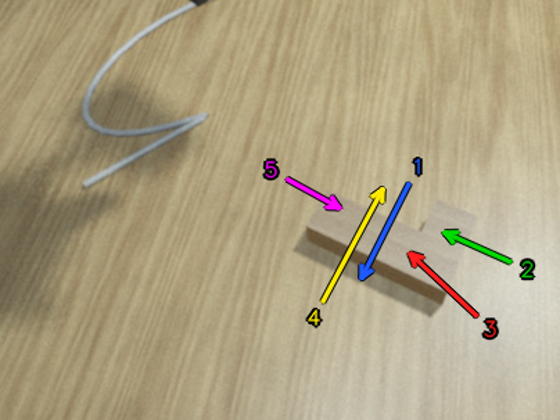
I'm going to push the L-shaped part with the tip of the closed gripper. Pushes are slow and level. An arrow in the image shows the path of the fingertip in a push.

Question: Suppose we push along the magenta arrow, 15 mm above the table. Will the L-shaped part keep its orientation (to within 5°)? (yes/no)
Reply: yes
